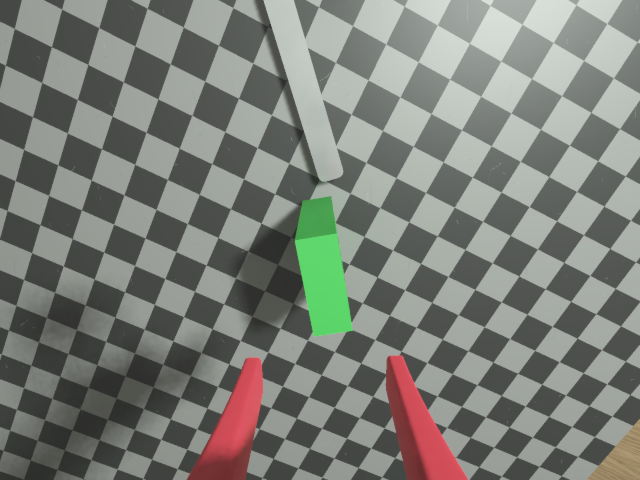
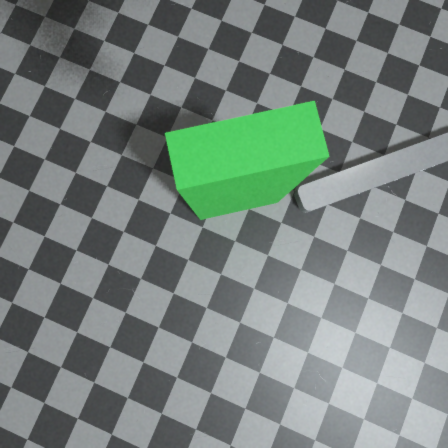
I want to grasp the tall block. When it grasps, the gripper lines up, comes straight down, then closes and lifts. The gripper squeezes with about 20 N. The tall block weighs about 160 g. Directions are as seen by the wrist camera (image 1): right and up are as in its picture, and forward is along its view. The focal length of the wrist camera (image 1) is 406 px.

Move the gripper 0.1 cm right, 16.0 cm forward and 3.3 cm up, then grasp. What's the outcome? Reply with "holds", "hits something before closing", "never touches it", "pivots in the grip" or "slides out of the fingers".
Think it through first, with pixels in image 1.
Open fingertips: (294, 255) and (351, 255)
Their height above the table: 6.0 cm
Way in: clear.
The fingers overlap it by 5.3 cm from their tips.
Width at the pads: 2.5 cm
Once gripped, the pads press on it about 5° from head-on.
Weight: about 160 g
Center of mass: (323, 255), 0.2 cm horizontally from the middle of where it's gripped
The pads can hold that.
Answer: holds

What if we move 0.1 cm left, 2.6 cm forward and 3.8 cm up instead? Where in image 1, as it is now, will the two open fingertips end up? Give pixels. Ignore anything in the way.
(268, 257) and (371, 255)

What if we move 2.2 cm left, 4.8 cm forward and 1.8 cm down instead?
(229, 378) and (320, 377)

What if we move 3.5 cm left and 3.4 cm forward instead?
(189, 347) and (288, 346)

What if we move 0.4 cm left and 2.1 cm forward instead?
(260, 356) and (367, 354)
